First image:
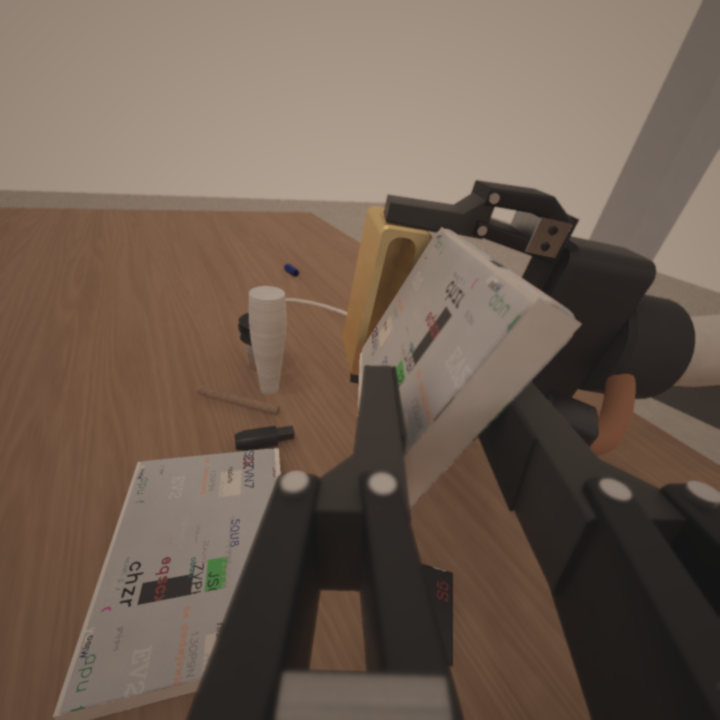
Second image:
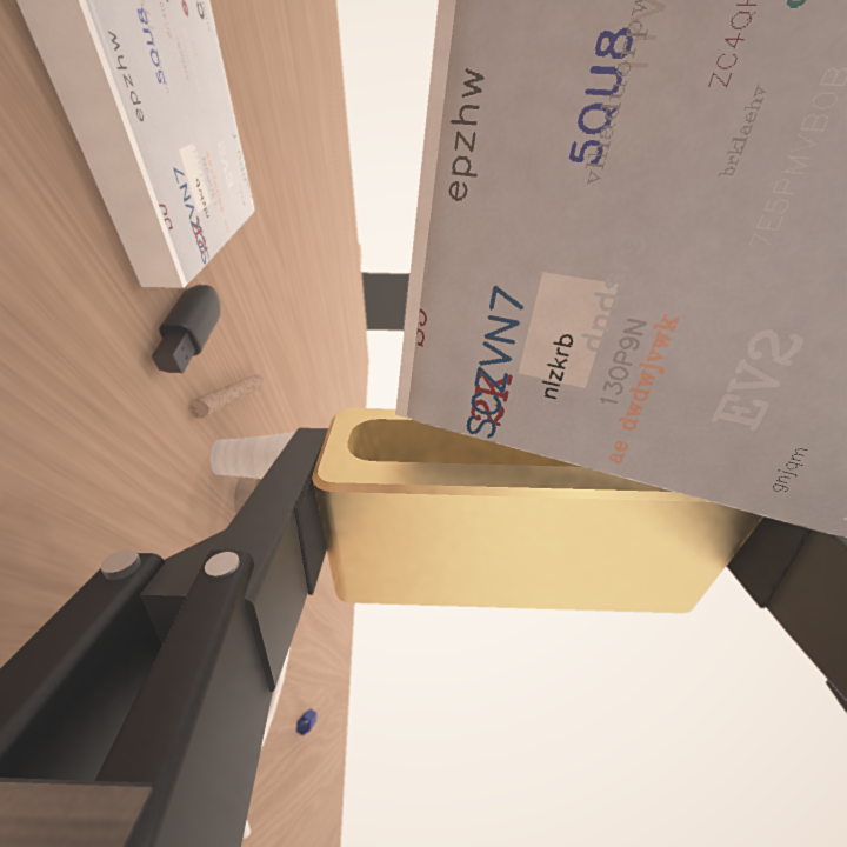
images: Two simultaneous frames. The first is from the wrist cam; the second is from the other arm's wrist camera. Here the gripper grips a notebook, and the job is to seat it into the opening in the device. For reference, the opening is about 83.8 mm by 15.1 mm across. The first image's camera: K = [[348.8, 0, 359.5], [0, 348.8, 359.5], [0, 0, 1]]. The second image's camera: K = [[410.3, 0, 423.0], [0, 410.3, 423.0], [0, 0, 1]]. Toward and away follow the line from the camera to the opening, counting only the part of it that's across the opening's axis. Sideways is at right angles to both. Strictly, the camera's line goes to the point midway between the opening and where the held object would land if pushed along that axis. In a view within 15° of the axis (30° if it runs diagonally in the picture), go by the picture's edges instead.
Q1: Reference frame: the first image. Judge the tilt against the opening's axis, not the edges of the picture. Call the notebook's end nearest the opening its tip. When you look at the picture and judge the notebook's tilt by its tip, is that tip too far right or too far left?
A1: The tip is too far right.
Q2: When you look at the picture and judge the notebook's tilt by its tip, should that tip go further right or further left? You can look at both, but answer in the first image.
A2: The tip should go further left.
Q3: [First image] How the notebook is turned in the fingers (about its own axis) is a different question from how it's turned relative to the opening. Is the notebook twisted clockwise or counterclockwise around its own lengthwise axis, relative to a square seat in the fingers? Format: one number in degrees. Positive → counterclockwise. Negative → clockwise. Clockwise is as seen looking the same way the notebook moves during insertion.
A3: -29
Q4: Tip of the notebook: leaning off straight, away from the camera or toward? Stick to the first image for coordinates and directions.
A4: Away
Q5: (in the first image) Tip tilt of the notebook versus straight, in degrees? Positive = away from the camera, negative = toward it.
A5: +11°
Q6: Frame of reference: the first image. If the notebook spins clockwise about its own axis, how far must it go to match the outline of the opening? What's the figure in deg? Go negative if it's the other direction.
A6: -19
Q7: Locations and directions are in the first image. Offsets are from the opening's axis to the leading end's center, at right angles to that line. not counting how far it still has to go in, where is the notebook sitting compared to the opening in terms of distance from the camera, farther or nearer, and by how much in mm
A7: nearer, 2.5 mm
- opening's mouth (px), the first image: (385, 311)
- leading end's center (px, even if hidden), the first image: (407, 301)
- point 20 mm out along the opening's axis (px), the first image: (392, 329)
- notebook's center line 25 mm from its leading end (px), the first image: (412, 317)
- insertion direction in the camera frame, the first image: [-0.14, -0.58, 0.80]
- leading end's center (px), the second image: (599, 455)
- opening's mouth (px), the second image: (535, 442)
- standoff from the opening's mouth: 4.6 mm
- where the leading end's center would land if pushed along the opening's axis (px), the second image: (593, 472)
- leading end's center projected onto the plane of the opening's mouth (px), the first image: (405, 297)
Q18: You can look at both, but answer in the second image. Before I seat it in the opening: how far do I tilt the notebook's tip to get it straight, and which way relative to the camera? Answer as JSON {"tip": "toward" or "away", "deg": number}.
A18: {"tip": "away", "deg": 12}
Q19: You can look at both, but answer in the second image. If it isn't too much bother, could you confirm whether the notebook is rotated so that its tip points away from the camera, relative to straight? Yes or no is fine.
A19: No
